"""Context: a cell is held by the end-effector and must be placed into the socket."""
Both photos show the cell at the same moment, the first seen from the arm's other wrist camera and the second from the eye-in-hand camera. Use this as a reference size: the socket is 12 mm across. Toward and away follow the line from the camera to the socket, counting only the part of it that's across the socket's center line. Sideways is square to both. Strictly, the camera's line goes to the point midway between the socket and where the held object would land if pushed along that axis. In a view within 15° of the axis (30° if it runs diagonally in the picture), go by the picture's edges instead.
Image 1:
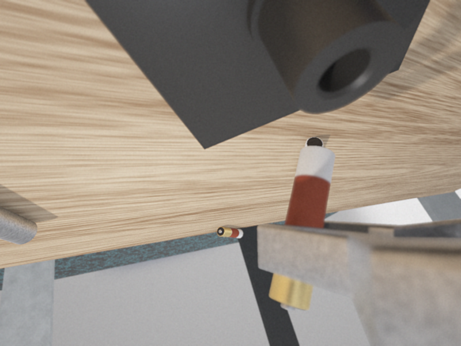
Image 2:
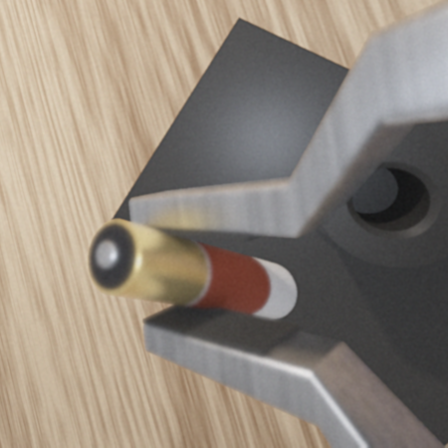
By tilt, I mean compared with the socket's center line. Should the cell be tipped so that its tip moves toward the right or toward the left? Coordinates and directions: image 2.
Its tip should move toward the left.

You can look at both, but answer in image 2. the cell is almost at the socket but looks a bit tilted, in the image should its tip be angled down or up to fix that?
its tip should be angled up.

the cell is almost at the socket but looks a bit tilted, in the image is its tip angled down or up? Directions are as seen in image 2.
its tip is angled down.

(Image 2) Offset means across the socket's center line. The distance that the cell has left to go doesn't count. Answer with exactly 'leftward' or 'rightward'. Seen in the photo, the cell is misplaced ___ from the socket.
leftward

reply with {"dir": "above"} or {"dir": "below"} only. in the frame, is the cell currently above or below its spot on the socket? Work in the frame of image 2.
{"dir": "below"}

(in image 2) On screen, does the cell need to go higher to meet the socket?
Yes

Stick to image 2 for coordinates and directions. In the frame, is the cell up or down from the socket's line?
It's down from the line in the frame.
